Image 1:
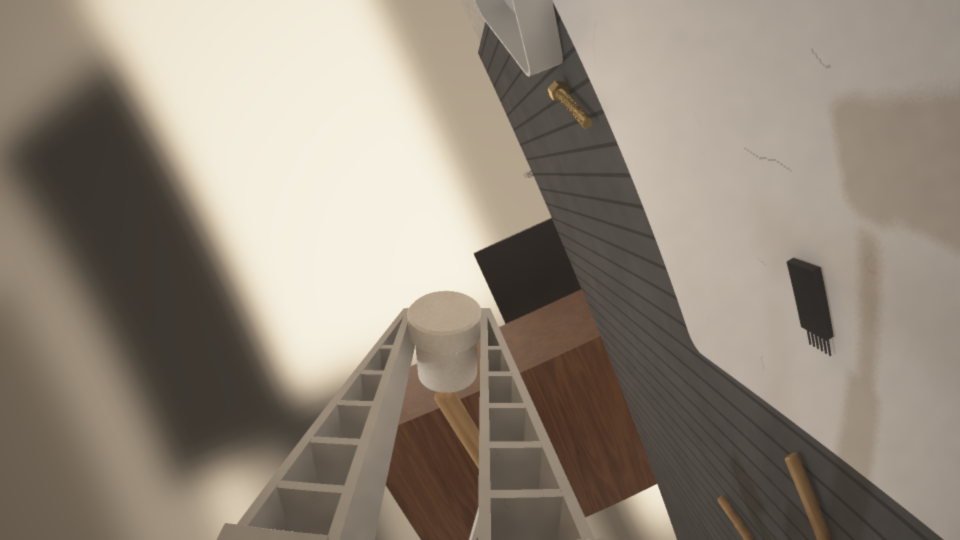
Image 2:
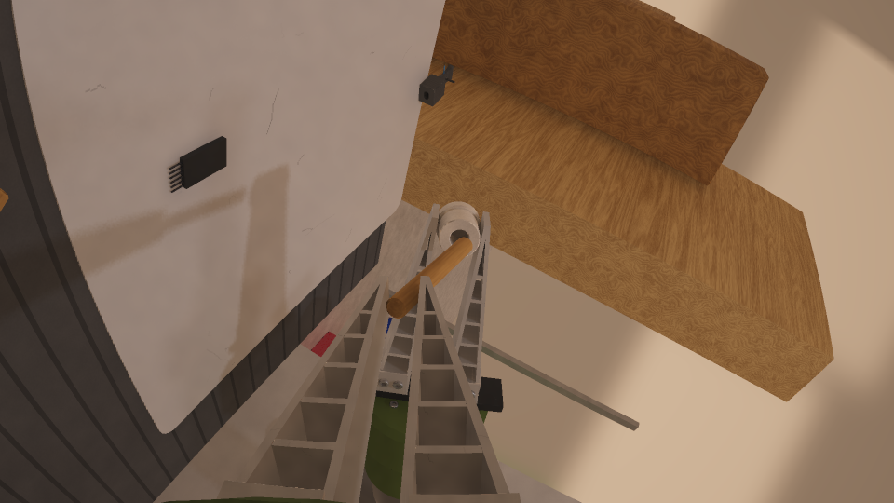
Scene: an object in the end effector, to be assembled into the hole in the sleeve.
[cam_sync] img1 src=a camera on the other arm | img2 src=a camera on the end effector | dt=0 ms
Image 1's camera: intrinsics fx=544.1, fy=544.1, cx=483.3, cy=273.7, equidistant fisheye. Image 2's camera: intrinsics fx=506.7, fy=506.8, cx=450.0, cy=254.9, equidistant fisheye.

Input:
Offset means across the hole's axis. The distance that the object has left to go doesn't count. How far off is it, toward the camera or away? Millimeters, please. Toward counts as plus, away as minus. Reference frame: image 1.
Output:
-1 mm
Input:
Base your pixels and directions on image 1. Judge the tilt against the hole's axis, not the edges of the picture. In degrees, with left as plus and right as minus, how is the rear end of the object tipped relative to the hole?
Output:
-22°
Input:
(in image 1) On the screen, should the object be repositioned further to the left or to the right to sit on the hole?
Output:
It should be repositioned further to the right.
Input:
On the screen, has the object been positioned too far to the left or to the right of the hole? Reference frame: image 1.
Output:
It has been positioned too far to the left.
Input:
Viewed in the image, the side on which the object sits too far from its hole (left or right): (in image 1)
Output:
Left
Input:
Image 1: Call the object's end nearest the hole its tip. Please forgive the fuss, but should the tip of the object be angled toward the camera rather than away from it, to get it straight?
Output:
Yes
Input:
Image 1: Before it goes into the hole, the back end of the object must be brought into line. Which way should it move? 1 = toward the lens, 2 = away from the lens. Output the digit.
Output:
2
